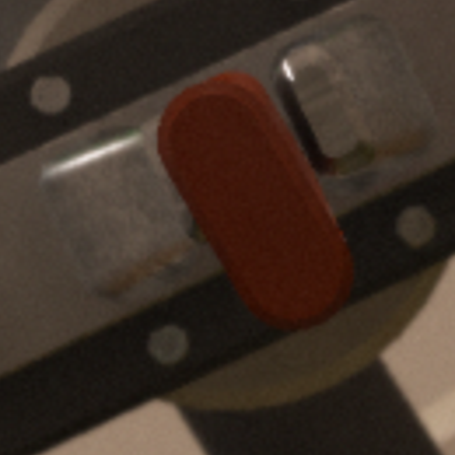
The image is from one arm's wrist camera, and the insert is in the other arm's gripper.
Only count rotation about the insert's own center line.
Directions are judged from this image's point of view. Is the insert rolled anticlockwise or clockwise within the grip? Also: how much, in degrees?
5 degrees anticlockwise

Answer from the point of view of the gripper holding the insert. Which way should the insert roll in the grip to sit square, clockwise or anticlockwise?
anticlockwise

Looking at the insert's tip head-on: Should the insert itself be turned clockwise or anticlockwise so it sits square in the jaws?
clockwise

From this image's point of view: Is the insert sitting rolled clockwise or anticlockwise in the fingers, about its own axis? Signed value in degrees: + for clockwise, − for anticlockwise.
-5
